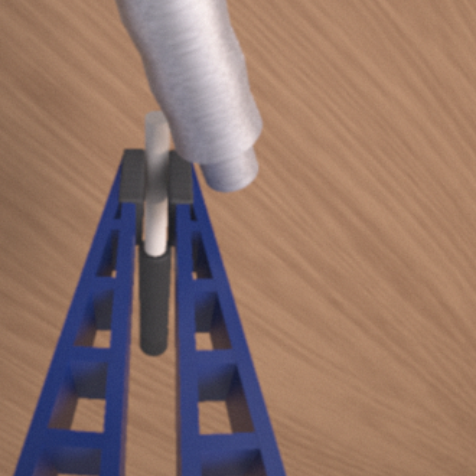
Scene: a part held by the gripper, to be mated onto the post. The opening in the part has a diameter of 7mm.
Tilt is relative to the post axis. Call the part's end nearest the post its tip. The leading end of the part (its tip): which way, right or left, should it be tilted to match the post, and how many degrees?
Left, 20°
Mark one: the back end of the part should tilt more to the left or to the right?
right
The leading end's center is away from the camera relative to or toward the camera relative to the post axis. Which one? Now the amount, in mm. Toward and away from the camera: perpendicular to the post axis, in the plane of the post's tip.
Toward, 23.2 mm
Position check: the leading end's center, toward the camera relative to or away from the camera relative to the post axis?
Toward
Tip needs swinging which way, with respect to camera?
Toward the camera.
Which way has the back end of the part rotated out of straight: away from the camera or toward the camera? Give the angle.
Toward the camera, 5°
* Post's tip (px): (157, 117)
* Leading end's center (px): (231, 172)
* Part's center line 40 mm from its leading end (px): (175, 11)
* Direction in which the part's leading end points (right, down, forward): [0.32, 0.75, 0.58]
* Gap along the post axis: 2.1 mm
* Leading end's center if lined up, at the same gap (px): (157, 110)
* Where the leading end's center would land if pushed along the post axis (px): (230, 180)
